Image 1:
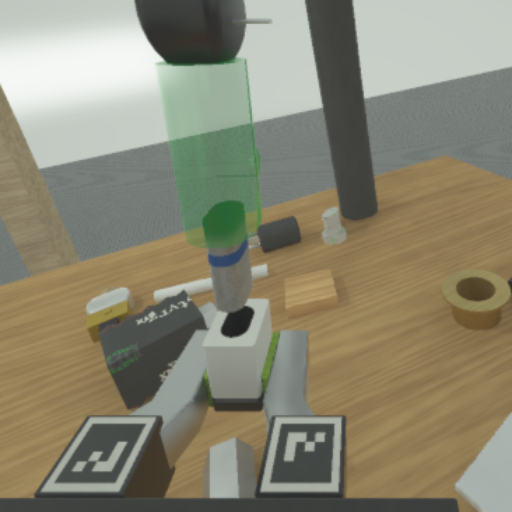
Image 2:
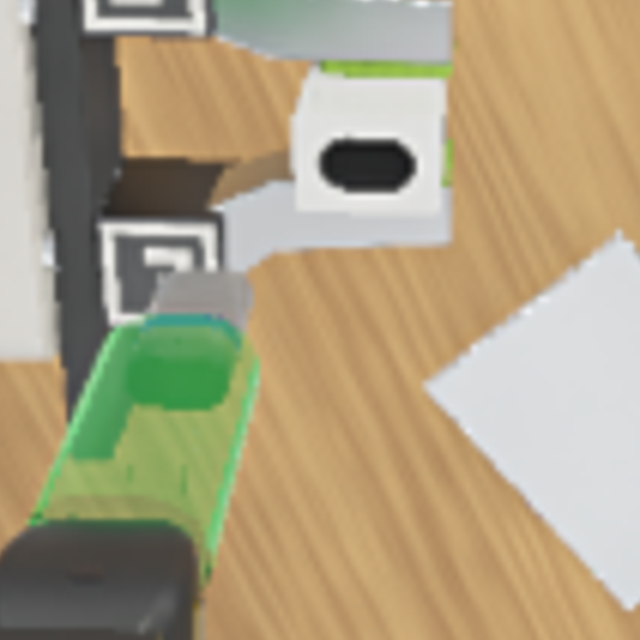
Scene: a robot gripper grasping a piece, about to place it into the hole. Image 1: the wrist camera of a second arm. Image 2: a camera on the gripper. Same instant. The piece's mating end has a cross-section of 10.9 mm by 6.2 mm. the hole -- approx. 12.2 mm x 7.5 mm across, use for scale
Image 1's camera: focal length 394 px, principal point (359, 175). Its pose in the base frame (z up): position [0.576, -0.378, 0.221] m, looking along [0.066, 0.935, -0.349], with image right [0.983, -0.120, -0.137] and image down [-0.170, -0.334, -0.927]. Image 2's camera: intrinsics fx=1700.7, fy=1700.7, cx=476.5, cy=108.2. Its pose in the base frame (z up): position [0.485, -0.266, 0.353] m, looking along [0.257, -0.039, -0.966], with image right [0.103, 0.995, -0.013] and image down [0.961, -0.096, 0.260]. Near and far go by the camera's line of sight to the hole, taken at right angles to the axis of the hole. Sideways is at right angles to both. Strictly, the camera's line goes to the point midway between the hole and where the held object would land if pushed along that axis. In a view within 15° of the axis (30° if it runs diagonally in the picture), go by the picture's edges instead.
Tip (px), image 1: (235, 295)
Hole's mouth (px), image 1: (238, 320)
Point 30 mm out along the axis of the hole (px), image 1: (224, 221)
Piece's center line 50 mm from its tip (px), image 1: (201, 45)
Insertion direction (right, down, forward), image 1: [0.00, 0.93, 0.36]
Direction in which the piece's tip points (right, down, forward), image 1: [0.00, 0.93, 0.36]
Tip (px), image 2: (206, 291)
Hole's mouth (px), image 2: (366, 165)
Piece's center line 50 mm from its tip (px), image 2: (110, 574)
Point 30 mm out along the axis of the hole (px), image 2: (343, 283)
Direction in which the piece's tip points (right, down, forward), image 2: [0.02, -0.39, 0.92]
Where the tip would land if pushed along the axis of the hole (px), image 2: (235, 209)
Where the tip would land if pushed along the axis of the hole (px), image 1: (245, 371)
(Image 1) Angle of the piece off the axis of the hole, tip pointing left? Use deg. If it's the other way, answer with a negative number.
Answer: 0.1
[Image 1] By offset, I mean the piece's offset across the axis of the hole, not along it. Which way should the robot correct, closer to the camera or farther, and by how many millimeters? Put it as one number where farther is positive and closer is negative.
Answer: +17.6 mm
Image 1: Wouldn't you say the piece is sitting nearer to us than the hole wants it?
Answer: Yes
